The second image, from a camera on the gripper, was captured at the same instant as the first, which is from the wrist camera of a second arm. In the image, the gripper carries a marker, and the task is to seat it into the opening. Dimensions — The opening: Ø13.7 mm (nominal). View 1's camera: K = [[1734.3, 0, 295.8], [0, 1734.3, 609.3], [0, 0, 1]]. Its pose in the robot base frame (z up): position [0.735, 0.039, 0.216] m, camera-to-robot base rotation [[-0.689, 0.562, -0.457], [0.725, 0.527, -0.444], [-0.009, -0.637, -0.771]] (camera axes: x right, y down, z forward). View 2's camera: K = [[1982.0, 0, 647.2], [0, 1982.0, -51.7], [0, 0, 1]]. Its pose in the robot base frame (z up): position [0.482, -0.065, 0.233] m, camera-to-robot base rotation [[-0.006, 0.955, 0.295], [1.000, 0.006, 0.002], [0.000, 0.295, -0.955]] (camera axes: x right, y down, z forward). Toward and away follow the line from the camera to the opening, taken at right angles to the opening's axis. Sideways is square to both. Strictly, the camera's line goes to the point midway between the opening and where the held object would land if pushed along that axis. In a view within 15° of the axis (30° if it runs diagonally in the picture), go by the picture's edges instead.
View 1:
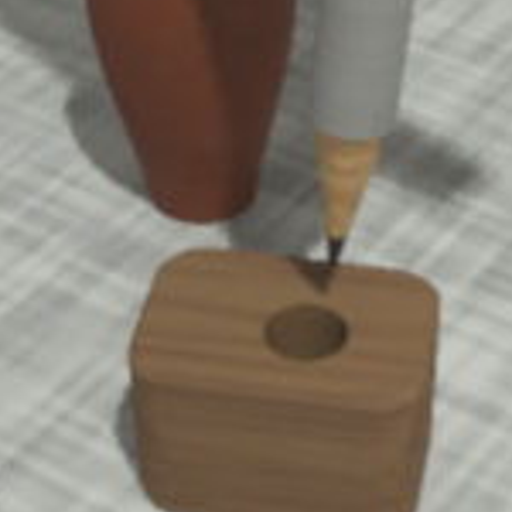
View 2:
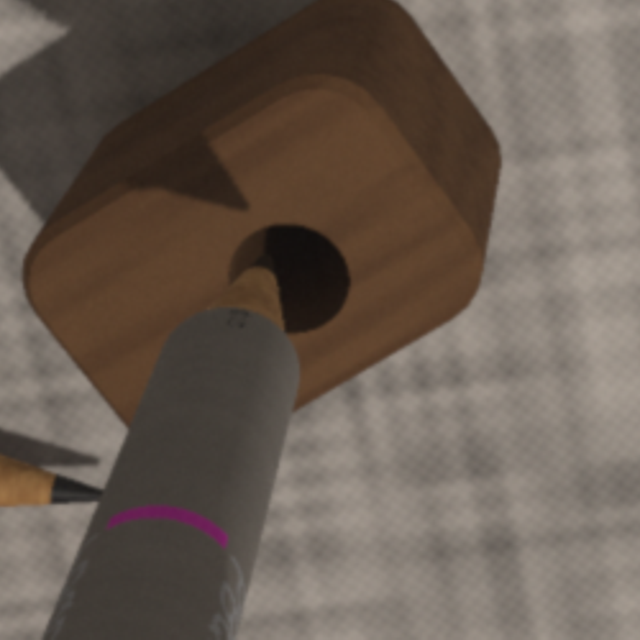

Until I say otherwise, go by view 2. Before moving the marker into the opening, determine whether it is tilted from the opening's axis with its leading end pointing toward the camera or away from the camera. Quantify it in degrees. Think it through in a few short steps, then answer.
Leading end at [265, 259]
50 mm back along its center line: [190, 490]
If it were straight, that would be at [154, 528]
The difference has a component of 46.4 px toward the camera
At about 10.48 px/mm, that's 46.4 / 10.48 = 4.4 mm
Its rear end leans asin(4.4 / 50) = 5° that way, so its leading end points away from the camera
So: away, 5°

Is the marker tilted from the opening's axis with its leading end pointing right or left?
left

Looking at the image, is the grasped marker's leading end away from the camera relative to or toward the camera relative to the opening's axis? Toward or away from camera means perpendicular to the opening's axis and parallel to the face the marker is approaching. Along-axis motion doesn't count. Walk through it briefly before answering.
View 2: leading end at [265, 259], opening at [289, 279]
View 1: leading end at [332, 265], opening at [306, 332]
Let g be the gap along the axis, d the offset away from view 2's camera, and s the offset to the right in view 2
s ≈ -3.1 mm
In view 2 it looks -1.1 mm out along the axis: 0.47 g + 0.88 d + 0.01 s = -1.1
In view 1 it looks 10.4 mm out along the axis: 0.75 g - 0.27 d - 0.6 s = 10.4
Solving: g = 9.2 mm, d = -6.1 mm
So: toward

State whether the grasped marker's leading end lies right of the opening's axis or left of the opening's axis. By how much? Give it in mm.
left, 3.1 mm

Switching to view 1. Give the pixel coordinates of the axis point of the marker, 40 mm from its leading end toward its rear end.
[361, 37]

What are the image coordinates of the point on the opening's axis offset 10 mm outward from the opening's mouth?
[305, 283]

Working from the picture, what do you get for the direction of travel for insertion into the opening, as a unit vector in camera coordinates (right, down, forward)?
[0.01, 0.64, 0.77]

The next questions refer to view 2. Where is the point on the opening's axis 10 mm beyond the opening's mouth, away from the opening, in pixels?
[273, 321]

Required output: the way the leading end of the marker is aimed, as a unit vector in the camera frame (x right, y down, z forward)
[-0.06, -0.23, 0.97]

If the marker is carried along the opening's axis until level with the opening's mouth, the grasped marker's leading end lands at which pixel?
[280, 223]

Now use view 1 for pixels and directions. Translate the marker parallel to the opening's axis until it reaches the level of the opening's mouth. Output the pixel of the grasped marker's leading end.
[332, 310]
